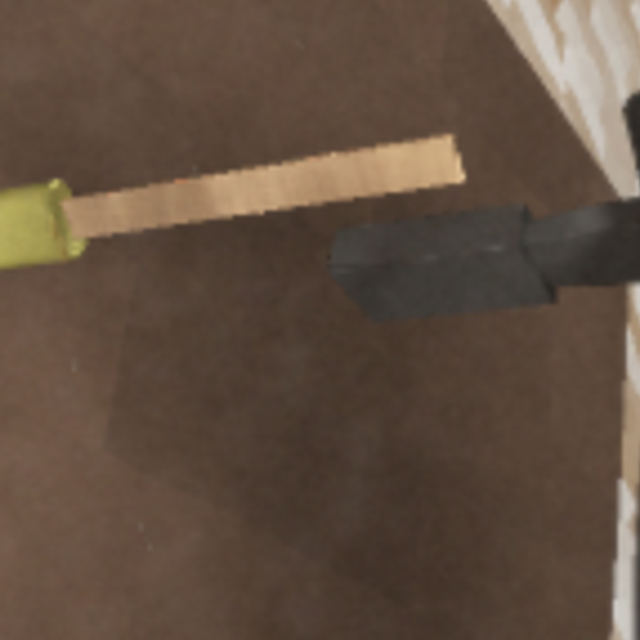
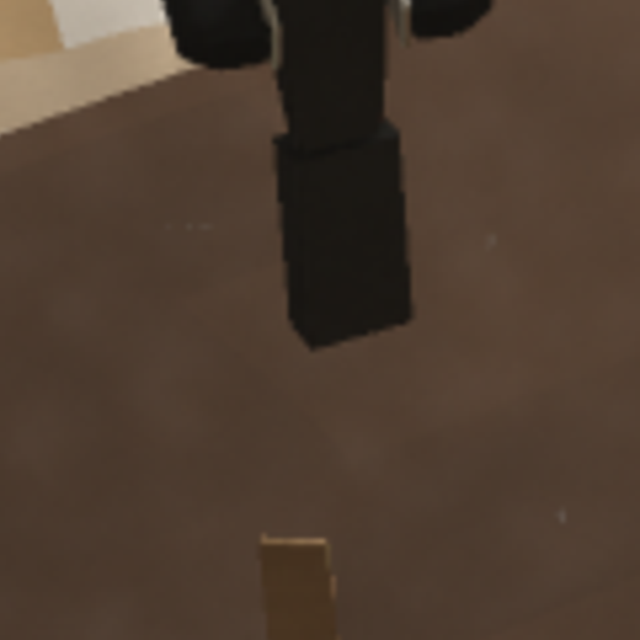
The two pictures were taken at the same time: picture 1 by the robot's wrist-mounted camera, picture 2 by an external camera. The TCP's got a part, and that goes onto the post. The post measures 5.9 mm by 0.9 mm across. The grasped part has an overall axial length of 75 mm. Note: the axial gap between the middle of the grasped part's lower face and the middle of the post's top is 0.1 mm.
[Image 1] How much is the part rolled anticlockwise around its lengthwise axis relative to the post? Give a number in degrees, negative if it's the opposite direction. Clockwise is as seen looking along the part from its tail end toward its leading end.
32

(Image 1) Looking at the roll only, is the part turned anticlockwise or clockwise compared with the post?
Anticlockwise

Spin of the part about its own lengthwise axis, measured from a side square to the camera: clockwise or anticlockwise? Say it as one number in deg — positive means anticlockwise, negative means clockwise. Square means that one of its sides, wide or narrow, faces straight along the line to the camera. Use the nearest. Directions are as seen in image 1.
-35

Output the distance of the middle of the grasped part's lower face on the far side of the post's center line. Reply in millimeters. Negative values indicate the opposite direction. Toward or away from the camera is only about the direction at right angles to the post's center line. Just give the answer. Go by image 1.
-30.4

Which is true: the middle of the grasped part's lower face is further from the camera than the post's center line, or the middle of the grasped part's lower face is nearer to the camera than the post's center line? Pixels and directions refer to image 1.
Nearer

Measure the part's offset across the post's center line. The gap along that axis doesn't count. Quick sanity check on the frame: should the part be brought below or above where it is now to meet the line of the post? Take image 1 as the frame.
Above

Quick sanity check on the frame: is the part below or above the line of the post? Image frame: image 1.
Below

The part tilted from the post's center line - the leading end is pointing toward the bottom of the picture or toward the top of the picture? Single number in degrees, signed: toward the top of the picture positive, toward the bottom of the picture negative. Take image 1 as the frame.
0
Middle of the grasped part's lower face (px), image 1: (353,276)
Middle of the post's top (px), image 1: (458,157)
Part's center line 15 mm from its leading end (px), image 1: (494,259)
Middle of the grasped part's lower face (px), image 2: (351,324)
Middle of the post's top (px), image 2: (293,539)
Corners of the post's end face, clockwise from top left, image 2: (259,535), (328,537), (327,544), (258,542)
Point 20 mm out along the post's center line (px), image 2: (275,343)
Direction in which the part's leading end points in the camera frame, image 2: [0.01, 0.78, 0.63]
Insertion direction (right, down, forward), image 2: [0.01, 0.78, 0.63]
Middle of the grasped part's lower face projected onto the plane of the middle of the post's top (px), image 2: (351,325)
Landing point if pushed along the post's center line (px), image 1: (352,276)

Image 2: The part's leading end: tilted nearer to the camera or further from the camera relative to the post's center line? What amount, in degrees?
0 deg

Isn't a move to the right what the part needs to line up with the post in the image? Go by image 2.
No

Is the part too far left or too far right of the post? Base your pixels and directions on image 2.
right
